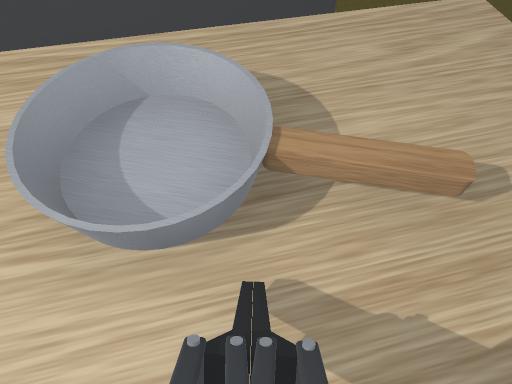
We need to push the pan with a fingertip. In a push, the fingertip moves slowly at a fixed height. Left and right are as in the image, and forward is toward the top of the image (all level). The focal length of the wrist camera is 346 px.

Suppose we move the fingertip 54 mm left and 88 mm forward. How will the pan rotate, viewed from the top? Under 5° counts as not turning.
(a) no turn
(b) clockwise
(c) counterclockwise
a
